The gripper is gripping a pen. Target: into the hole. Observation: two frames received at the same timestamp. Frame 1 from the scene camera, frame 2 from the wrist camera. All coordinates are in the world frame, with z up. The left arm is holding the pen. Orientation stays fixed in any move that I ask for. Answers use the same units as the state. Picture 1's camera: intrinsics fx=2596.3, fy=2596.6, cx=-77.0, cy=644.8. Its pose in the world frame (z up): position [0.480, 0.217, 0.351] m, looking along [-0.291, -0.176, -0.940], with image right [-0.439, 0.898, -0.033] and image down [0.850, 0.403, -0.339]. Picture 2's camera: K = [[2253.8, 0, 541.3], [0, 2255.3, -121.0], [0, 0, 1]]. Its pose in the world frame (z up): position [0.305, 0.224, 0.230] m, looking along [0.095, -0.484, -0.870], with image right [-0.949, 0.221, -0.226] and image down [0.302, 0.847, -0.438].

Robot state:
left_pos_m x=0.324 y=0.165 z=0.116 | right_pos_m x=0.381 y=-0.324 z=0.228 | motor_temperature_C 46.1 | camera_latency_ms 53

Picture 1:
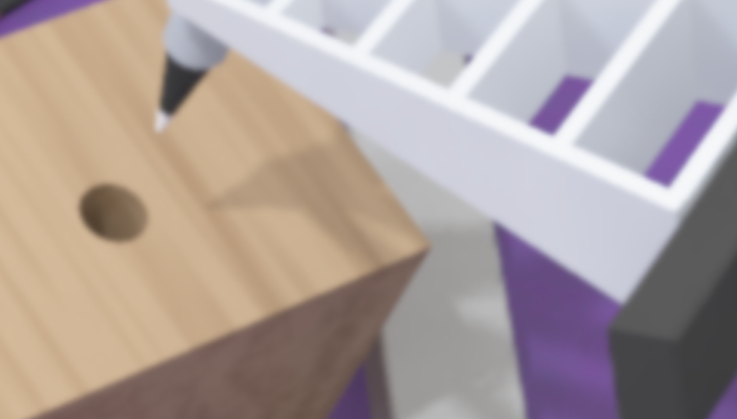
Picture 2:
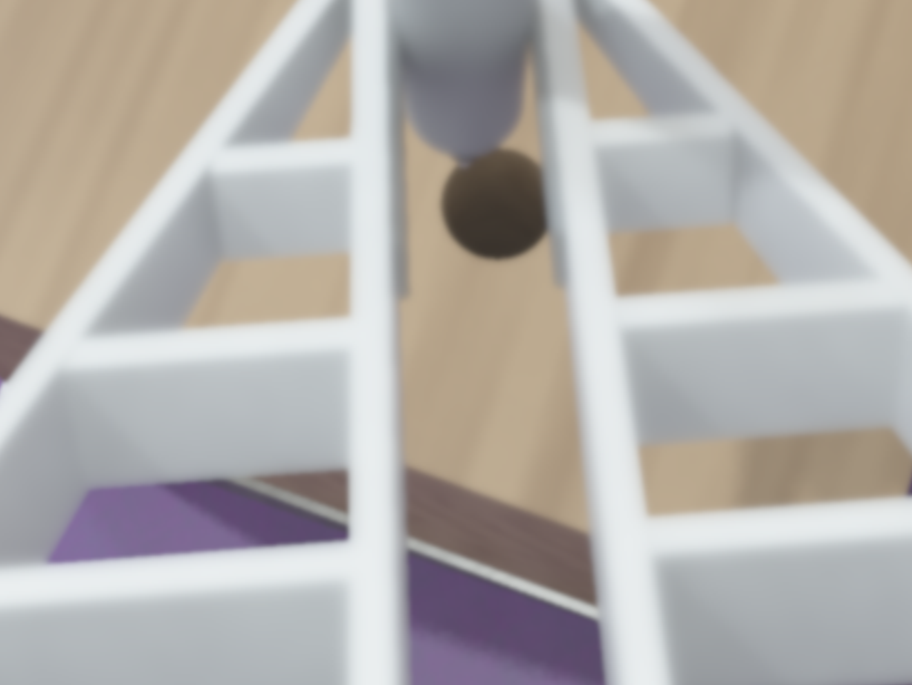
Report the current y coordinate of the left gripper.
0.165
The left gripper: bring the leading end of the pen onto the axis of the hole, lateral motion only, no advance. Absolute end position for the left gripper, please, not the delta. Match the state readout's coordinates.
x=0.321 y=0.164 z=0.116
